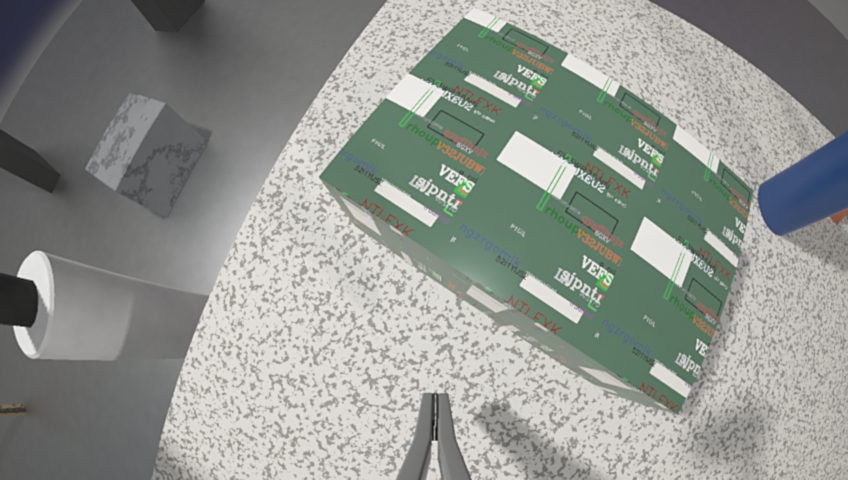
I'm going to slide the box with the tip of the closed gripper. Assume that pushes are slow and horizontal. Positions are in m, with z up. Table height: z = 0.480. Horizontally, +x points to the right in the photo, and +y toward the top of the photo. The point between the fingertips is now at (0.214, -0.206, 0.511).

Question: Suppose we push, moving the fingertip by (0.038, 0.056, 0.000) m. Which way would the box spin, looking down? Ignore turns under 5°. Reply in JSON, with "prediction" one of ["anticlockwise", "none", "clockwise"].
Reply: {"prediction": "none"}
